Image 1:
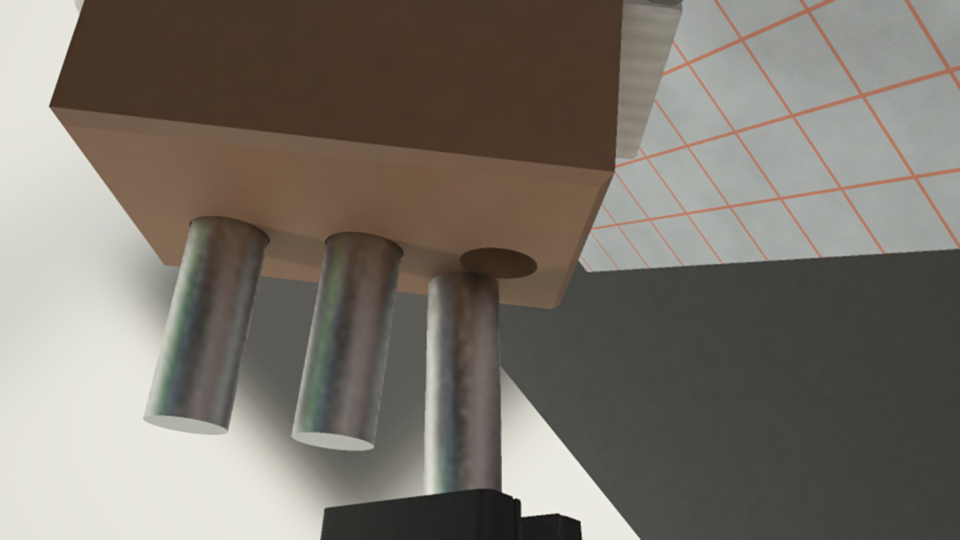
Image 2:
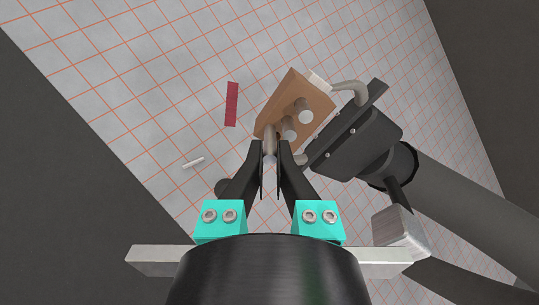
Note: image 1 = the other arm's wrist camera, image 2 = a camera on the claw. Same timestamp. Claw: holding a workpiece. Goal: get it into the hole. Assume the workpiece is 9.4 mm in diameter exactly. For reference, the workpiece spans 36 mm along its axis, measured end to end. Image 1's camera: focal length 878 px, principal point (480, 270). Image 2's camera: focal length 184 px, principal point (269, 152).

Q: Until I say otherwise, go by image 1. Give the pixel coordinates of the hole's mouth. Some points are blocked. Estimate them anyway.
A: (498, 263)
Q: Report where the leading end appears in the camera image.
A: (463, 286)
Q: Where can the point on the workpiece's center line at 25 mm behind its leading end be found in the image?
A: (462, 475)
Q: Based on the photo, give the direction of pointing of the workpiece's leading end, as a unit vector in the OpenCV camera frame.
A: [0.00, -0.90, 0.43]
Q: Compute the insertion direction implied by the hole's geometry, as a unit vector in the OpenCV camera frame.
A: [0.10, -0.92, 0.38]
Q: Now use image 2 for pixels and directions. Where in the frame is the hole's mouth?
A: (274, 136)
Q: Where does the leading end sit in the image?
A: (270, 128)
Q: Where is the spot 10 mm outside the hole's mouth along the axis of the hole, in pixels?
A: (275, 142)
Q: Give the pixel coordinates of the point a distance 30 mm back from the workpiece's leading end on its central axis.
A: (269, 153)
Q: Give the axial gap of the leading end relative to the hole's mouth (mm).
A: 0.7 mm
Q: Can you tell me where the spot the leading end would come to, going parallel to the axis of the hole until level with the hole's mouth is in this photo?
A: (270, 128)
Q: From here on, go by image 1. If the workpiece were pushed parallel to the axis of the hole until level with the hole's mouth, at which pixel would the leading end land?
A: (464, 281)
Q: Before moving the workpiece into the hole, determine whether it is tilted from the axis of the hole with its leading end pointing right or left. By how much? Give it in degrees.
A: left, 6°
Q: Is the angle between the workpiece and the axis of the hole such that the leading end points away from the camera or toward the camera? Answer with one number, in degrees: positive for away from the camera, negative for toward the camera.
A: 4
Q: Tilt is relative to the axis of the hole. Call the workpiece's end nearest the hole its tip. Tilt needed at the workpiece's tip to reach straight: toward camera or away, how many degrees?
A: Toward, 4°
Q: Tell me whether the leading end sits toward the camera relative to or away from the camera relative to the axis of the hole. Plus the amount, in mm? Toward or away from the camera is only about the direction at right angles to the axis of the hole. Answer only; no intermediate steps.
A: away, 7.4 mm
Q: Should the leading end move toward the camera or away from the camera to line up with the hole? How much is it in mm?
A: toward, 7.4 mm
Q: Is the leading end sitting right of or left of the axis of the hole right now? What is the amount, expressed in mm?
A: left, 4.1 mm
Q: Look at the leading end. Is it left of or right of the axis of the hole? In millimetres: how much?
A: left, 4.1 mm
